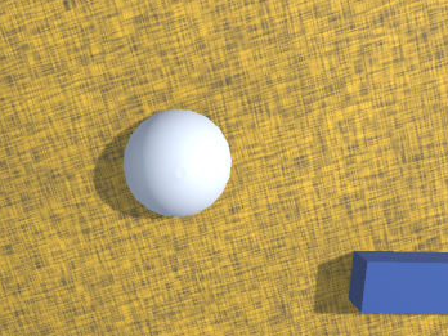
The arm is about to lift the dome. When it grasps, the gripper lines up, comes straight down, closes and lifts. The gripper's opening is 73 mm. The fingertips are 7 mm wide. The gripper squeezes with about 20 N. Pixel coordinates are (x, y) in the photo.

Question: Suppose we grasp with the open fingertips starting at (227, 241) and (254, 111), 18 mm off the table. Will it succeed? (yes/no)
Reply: no
